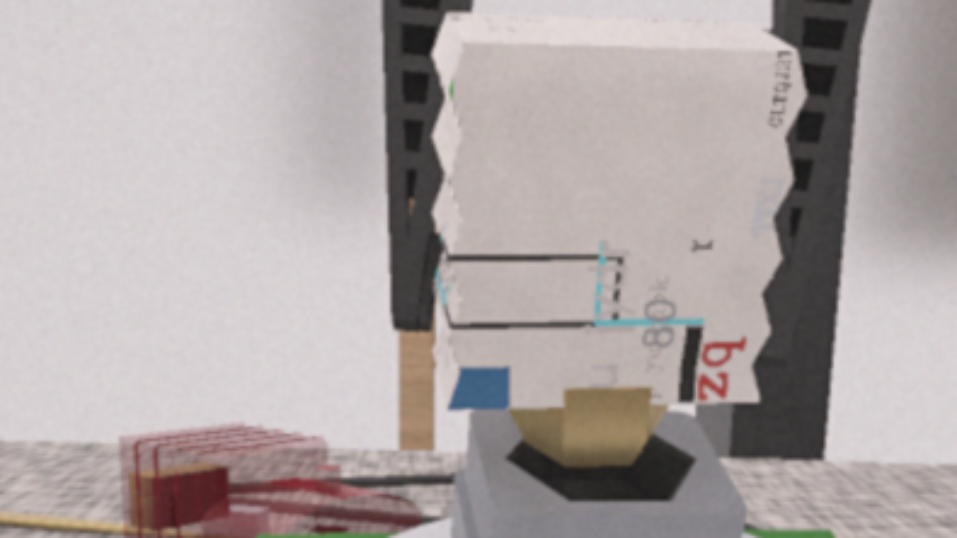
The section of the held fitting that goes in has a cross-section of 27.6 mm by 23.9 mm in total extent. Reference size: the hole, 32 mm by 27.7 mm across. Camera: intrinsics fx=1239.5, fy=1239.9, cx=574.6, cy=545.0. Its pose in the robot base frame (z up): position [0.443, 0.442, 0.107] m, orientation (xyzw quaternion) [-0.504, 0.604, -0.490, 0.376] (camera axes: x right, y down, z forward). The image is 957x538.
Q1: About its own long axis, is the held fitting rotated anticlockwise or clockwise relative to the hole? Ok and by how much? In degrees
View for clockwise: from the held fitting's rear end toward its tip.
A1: 0°

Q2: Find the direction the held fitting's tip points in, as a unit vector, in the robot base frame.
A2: [0.31, -0.05, -0.95]

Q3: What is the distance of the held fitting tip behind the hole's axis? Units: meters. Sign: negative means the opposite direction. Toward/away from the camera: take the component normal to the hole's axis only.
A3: -0.001

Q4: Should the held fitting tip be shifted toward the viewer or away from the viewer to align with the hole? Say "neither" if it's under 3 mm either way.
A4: neither

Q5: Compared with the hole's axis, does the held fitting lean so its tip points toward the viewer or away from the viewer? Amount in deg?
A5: Away, 1°

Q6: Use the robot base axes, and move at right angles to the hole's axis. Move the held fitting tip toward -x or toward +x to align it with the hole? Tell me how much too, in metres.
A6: 0.000 m

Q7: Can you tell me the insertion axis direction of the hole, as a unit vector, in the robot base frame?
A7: [0.31, 0.00, -0.95]

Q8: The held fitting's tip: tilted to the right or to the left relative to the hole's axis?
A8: Right

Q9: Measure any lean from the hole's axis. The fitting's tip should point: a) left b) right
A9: a

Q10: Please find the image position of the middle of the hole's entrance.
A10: (602, 458)

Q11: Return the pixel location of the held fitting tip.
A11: (587, 439)

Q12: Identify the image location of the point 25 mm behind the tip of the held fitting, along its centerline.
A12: (598, 300)

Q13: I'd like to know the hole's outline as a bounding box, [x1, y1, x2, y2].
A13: [515, 422, 688, 498]

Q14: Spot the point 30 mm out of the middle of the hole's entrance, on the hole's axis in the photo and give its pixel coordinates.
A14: (624, 293)

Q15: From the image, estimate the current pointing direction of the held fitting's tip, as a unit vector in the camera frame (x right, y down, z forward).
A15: [-0.06, 0.85, 0.53]

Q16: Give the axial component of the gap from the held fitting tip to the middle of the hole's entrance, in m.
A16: 0.004 m

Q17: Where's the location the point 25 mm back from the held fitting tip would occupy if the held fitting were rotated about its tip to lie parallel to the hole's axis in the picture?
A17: (605, 300)

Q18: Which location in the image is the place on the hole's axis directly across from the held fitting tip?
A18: (605, 438)

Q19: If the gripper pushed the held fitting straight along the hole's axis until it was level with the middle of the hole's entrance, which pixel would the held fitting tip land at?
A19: (585, 459)
